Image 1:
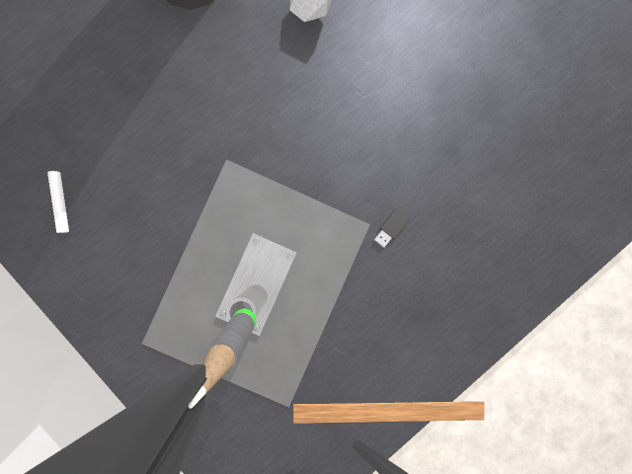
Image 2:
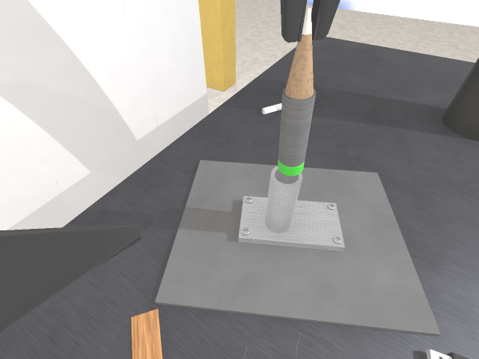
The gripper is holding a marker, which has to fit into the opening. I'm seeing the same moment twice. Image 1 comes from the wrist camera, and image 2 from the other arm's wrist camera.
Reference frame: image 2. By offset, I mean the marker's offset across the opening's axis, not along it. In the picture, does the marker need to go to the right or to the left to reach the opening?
It needs to go to the left.

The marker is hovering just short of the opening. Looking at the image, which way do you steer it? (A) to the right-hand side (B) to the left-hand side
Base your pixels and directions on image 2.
B

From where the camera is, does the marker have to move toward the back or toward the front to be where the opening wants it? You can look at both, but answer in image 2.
back

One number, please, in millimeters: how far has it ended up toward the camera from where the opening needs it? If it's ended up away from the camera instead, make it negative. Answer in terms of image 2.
+5.4 mm

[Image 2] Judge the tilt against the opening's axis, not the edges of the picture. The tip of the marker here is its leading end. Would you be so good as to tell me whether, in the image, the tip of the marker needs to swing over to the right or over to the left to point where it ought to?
It needs to swing 3° over to the left.

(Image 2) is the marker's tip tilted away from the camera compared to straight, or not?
yes
